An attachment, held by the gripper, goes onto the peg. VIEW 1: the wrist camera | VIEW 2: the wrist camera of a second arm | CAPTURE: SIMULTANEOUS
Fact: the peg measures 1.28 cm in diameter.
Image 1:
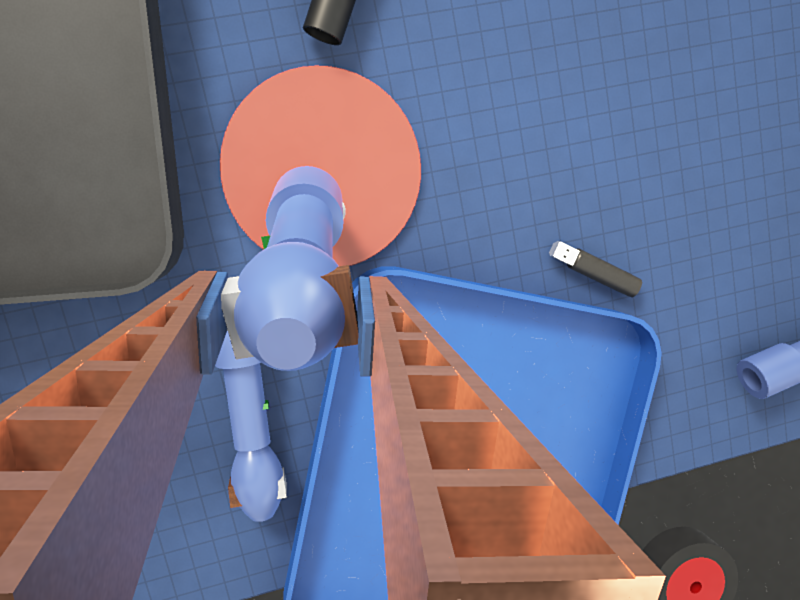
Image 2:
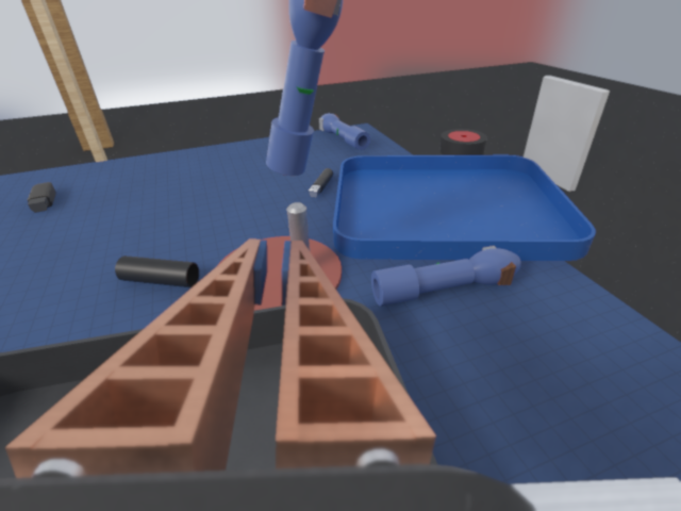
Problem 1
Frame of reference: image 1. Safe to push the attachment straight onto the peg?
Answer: No. Swing the attachment's back end 4° right and 16° toward the top of the picture, pivoting on its leading end. Move the attachment 0.94 cm right and 0.39 cm toward the bottom of the picture. Then push it straight on.
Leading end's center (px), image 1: (308, 200)
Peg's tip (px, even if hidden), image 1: (329, 211)
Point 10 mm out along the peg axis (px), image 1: (331, 211)
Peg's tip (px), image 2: (296, 205)
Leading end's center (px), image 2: (285, 166)
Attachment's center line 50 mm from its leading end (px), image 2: (301, 79)
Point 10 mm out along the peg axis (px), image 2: (294, 192)
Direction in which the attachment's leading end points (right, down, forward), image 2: [-0.25, 0.77, 0.59]
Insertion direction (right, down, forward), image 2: [0.02, 0.81, 0.58]
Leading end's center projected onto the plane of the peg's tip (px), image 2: (291, 213)
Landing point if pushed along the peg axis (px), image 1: (305, 201)
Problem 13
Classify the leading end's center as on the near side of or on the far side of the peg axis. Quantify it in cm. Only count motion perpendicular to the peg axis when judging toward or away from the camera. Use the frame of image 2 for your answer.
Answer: Near side, 0.94 cm
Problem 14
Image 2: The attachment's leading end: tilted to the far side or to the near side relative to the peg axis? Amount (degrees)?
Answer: Far side, 4°
